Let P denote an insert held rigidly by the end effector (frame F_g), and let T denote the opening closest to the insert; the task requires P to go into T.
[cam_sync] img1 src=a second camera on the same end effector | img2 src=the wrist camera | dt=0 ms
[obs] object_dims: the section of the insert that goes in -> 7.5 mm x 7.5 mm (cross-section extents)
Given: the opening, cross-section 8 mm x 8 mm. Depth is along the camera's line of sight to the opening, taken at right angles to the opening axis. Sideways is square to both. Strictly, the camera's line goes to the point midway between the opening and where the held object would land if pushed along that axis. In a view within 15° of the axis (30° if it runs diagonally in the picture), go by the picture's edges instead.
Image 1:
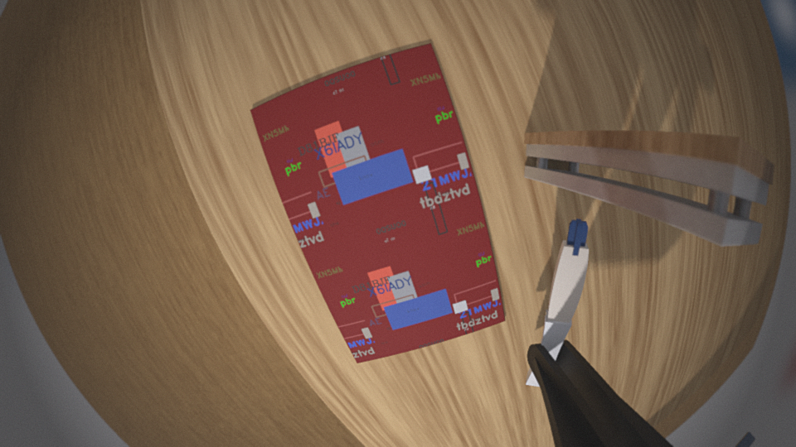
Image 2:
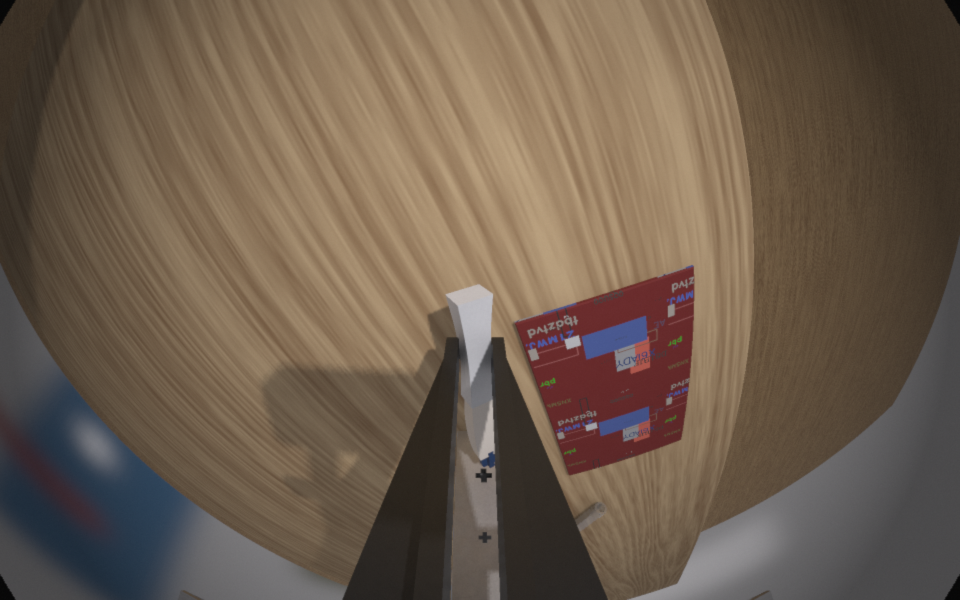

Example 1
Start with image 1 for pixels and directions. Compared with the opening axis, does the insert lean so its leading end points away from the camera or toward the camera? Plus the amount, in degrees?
7° toward
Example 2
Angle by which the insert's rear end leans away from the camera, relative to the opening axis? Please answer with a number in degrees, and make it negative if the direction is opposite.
7
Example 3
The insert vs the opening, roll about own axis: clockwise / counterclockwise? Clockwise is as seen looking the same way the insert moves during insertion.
Counterclockwise
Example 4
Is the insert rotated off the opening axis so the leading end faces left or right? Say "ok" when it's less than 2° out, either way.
ok
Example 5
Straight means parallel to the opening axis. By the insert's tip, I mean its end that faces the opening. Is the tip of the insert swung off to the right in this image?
No.
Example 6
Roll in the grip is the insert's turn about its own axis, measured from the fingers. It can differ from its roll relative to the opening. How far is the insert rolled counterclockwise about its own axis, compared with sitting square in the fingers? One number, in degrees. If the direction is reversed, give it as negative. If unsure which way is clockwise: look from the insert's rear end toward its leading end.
28
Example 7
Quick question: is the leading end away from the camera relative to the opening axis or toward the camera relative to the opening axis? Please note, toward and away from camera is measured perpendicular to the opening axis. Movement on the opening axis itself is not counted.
Toward
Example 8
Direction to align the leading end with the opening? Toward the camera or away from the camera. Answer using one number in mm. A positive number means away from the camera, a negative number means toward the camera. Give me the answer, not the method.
1.4
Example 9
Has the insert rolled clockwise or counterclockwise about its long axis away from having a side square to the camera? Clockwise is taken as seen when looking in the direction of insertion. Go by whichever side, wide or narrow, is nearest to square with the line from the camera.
Clockwise
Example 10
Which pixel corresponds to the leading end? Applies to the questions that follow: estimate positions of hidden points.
(579, 221)
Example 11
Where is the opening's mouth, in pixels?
(588, 190)
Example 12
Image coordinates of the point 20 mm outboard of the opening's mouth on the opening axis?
(579, 241)
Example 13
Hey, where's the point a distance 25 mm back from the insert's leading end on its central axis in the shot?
(568, 279)
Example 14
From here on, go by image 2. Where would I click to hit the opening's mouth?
(483, 475)
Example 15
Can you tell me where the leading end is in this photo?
(488, 463)
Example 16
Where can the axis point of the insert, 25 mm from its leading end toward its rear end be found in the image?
(484, 428)
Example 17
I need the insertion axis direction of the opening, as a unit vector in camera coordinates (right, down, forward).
[-0.01, 0.85, 0.52]
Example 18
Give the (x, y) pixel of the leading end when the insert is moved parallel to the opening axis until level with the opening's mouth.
(488, 475)
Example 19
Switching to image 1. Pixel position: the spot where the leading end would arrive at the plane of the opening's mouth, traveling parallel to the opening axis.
(584, 189)
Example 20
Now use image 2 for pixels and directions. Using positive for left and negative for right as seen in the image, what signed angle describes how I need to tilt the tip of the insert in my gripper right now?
6°
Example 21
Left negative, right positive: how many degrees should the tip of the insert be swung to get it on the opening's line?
-6°
